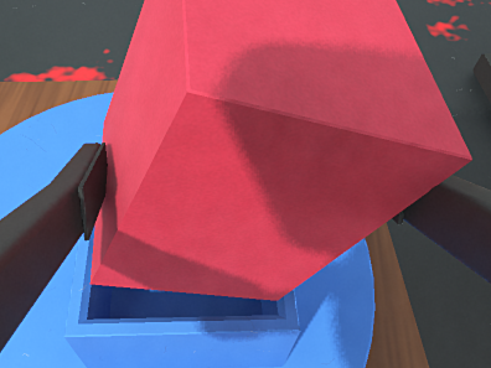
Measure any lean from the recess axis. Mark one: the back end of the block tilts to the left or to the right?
right
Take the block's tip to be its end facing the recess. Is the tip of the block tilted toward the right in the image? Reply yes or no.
no
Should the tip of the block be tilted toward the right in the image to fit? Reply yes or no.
yes
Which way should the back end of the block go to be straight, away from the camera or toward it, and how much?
Away from the camera, 1.8 degrees.
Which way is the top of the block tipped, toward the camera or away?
toward
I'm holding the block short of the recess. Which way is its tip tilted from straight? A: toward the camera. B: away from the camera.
B
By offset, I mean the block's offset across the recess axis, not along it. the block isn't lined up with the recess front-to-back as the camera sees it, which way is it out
back, away from the camera
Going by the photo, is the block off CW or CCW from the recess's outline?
It's off 2.2° CCW.
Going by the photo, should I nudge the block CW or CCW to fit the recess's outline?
Nudge it 2.2° CW.
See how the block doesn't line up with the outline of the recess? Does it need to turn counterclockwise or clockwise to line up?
clockwise
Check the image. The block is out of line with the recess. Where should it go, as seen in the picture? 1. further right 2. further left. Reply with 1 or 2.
2
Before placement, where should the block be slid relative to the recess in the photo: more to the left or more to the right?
It should be slid more to the left.
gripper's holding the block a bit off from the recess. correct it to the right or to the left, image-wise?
to the left
